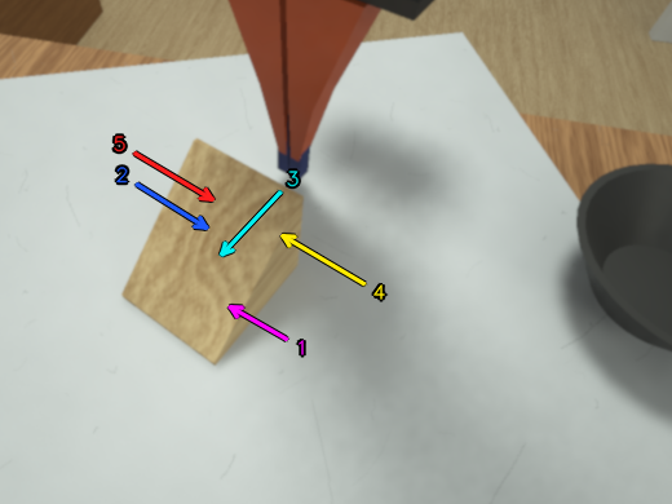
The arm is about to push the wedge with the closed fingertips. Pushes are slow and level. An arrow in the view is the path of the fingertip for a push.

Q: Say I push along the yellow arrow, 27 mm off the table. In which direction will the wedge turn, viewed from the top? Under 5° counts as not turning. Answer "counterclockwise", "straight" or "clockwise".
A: counterclockwise
